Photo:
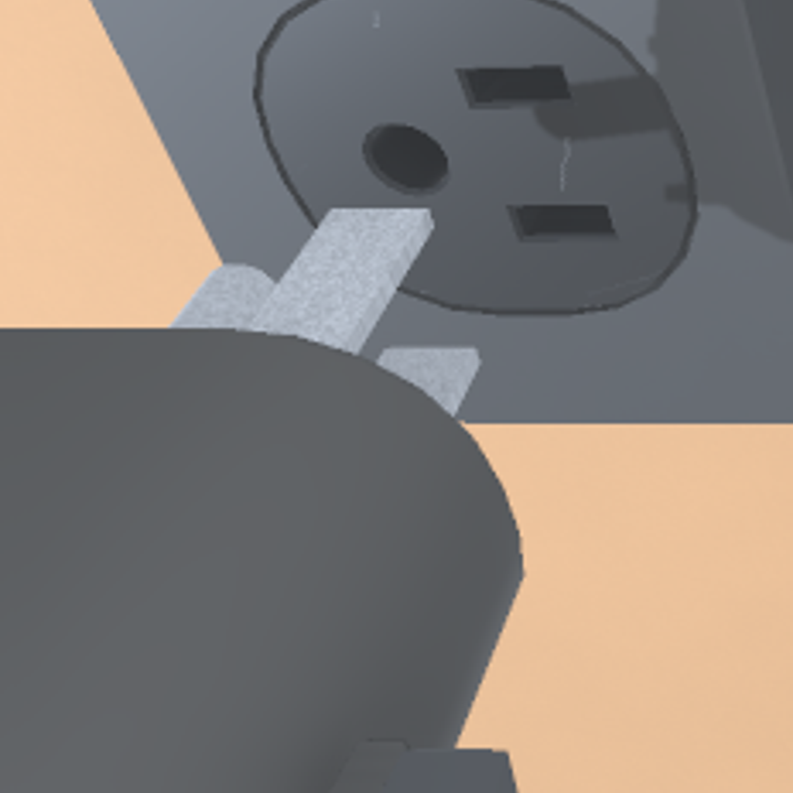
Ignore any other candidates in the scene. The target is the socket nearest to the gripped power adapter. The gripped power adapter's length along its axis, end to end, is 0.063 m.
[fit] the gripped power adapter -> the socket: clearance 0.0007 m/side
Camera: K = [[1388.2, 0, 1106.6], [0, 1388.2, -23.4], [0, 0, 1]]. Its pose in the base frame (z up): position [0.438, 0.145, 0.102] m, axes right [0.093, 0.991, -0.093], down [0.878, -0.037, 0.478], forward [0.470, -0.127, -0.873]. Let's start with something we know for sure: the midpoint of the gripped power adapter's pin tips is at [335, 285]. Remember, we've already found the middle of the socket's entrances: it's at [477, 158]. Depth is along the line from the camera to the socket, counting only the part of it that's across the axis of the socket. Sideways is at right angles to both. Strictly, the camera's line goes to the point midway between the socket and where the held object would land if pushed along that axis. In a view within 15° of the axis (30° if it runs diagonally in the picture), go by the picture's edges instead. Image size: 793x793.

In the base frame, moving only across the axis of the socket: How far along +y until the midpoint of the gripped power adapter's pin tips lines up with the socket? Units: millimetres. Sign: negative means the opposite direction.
2.3
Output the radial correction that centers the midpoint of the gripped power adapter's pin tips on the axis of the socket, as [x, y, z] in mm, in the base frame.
[0.4, 2.3, 0.0]
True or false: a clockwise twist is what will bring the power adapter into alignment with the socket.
False
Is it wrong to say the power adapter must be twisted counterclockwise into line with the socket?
No
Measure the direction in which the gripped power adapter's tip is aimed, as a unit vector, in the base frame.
[-0.07, -0.09, -0.99]
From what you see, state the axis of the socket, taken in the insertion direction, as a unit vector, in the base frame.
[0.00, 0.00, -1.00]
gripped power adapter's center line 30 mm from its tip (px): [48, 721]
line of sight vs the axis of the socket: 46°
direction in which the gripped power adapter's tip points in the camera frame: [0.00, -0.53, 0.85]
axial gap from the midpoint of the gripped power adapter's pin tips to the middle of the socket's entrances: 14.9 mm
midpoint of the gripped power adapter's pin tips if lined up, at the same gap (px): [369, 289]
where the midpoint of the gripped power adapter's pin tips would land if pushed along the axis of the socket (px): [447, 155]
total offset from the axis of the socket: 2.4 mm
